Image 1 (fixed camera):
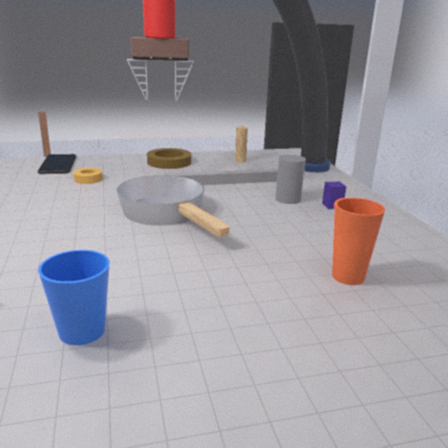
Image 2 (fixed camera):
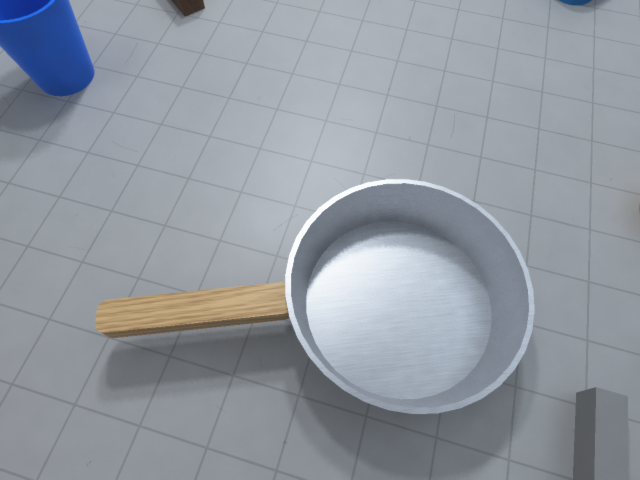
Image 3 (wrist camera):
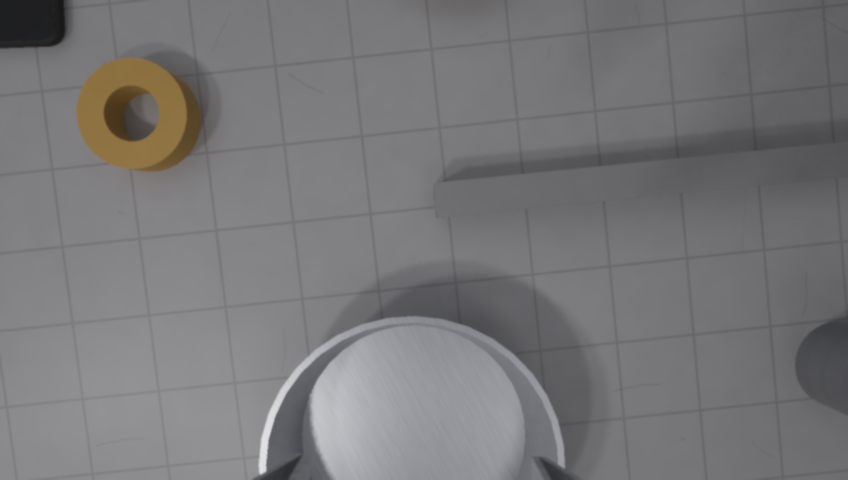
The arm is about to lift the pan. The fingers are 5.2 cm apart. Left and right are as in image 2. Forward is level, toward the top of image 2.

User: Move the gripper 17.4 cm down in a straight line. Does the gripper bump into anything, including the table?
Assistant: Yes
